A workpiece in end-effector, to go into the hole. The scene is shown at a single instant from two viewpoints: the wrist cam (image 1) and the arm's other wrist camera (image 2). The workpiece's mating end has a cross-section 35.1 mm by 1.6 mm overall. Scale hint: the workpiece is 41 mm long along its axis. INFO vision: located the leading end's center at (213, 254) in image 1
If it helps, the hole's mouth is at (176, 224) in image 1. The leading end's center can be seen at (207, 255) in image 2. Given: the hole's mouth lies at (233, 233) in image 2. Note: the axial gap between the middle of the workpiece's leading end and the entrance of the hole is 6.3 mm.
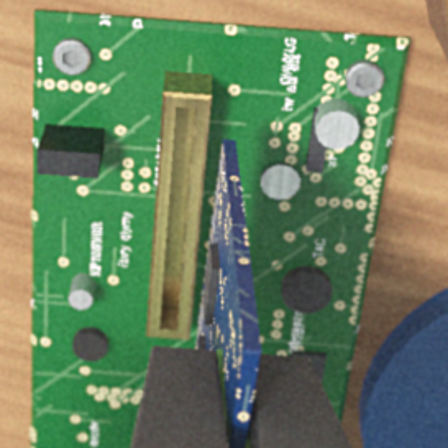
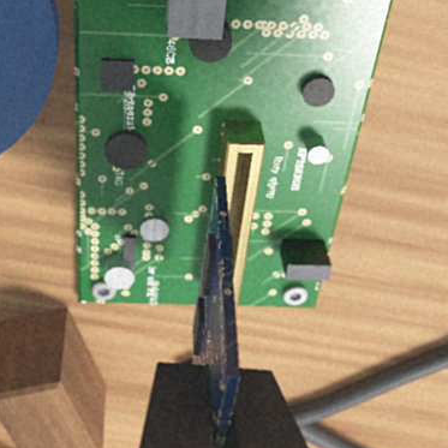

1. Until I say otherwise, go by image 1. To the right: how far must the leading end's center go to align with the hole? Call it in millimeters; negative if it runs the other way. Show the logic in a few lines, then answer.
Leading end at (213, 254), hole at (176, 224)
Gap along the axis ≈ 6.3 mm
Pushed straight in, it lands at (213, 229)
Its miss has a component of 37.2 px to the right
Scale that way ≈ 7.24 px/mm
Offset = 37.2 / 7.24 = 5.1 mm
=> -5.1

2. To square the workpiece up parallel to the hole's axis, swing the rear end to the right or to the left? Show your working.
Leading end at (213, 254)
10 mm back along its center line: (216, 300)
If it were straight, that would be at (213, 300)
The difference has a component of 3.6 px to the right
At about 8.05 px/mm, that's 3.6 / 8.05 = 0.4 mm
Its rear end leans asin(0.4 / 10) = 2° that way, so its leading end points to the left
=> Left

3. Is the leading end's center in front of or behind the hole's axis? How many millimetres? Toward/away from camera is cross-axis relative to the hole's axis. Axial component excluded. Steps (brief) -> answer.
Image 1: leading end at (213, 254), hole at (176, 224)
Image 2: leading end at (207, 255), hole at (233, 233)
Let g be the gap along the axis, d the offset away from image 1's camera, and s the offset to the right in image 1
s ≈ 5.1 mm
In image 1 it looks 3.6 mm out along the axis: 0.54 g + 0.84 d - 0.03 s = 3.6
In image 2 it looks 3.2 mm out along the axis: 0.66 g - 0.74 d - 0.13 s = 3.2
Solving: g = 6.3 mm, d = 0.4 mm
=> 0.4 mm behind

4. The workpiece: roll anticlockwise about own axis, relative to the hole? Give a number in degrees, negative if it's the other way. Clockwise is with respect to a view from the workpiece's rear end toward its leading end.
-2
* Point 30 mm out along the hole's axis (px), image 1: (167, 369)
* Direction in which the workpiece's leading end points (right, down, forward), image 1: [0.01, -0.45, 0.89]
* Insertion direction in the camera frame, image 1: [0.05, -0.45, 0.89]
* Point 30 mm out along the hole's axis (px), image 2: (252, 362)
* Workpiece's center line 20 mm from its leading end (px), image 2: (211, 342)
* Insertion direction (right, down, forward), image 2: [-0.02, -0.61, 0.79]
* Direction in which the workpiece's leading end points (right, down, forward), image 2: [0.02, -0.61, 0.79]
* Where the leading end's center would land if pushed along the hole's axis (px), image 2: (205, 232)

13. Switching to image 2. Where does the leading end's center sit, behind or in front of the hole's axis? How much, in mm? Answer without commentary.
1.2 mm in front

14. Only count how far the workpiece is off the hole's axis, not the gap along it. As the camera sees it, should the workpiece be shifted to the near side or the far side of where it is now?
the far side
